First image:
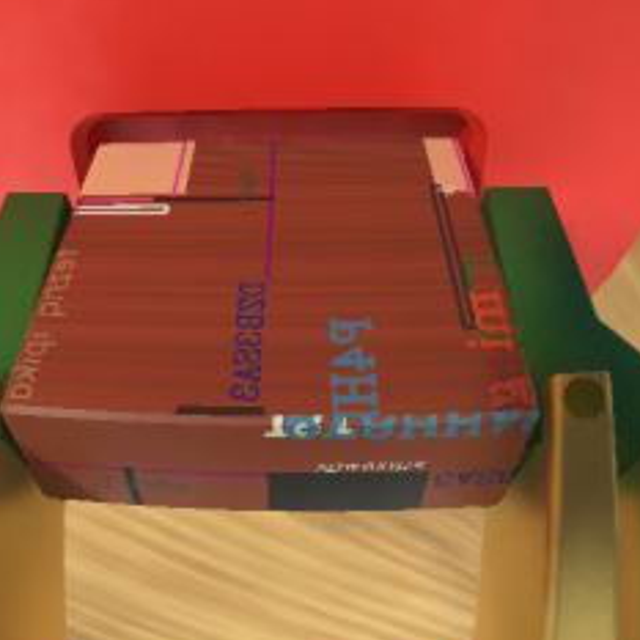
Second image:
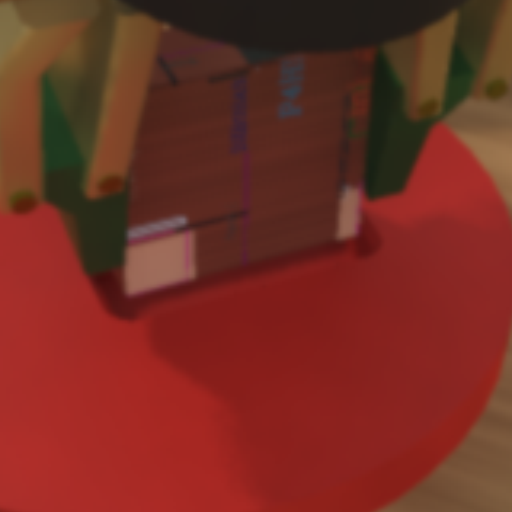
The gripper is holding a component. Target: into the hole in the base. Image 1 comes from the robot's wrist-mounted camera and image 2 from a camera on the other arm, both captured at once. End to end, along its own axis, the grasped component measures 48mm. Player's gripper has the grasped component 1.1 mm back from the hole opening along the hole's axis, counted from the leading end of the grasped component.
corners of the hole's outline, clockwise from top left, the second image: (81,245), (331,182), (379,246), (119,318)
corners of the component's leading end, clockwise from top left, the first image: (102,145), (454,140), (442,230), (119,232)
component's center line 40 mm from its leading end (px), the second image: (231,76)
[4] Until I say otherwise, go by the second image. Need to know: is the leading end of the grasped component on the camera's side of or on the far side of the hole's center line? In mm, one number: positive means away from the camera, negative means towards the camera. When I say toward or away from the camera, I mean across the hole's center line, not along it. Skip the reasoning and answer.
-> +0.7
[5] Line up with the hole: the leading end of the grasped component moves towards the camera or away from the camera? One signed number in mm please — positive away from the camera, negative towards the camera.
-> -0.7
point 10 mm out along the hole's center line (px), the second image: (231,208)
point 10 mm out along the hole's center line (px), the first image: (277,231)
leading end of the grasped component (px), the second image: (230,240)
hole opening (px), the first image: (278,188)
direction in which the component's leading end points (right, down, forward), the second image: [-0.05, 0.70, 0.71]
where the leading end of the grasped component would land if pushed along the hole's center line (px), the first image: (278,184)
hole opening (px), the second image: (231,246)
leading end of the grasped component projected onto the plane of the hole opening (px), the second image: (230,244)
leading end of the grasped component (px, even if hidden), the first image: (278,188)
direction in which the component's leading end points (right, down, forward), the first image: [0.09, -0.60, 0.80]
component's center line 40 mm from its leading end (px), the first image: (269,411)
